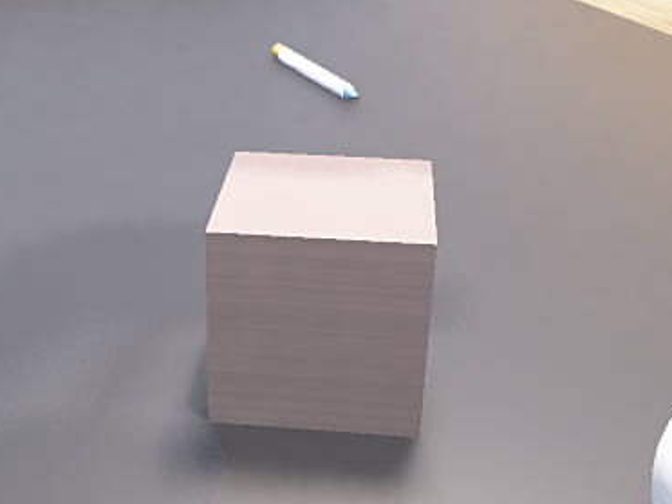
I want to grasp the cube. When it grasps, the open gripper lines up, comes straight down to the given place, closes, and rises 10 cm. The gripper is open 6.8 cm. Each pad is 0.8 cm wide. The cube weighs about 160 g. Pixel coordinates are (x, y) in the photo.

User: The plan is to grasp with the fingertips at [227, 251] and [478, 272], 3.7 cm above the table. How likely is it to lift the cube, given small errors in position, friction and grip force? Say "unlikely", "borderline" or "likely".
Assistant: borderline
